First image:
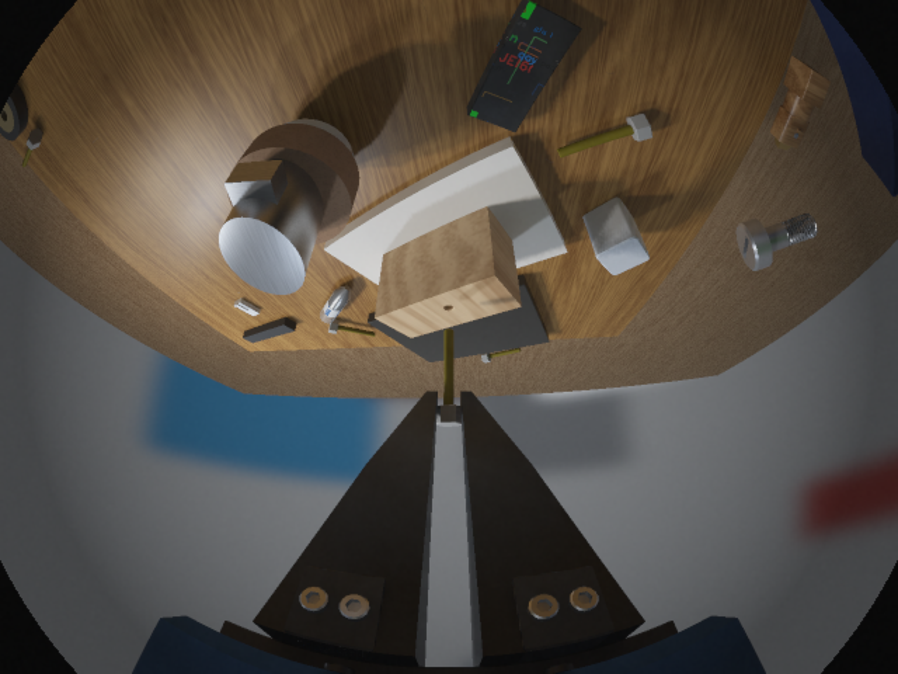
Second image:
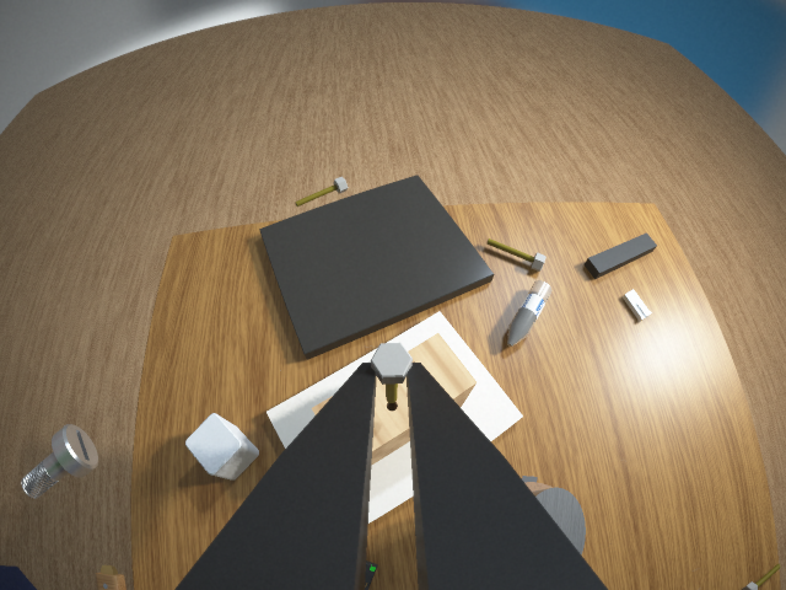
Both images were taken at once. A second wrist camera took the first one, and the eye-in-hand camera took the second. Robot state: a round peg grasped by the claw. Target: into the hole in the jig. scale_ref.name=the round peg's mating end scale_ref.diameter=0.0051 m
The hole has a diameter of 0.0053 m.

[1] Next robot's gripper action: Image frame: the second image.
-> It's lined up and straight, so slide it straight in.
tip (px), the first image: (448, 330)
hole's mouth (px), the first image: (448, 308)
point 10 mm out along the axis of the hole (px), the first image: (448, 324)
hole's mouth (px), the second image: (391, 405)
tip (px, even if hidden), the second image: (391, 398)
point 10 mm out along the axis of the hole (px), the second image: (391, 400)
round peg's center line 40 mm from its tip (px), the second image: (391, 368)
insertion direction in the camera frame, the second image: [0.00, 0.51, 0.86]
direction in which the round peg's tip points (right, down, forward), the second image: [0.00, 0.50, 0.86]
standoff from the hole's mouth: 14 mm
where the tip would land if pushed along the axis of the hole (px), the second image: (391, 405)
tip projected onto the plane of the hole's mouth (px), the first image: (448, 308)
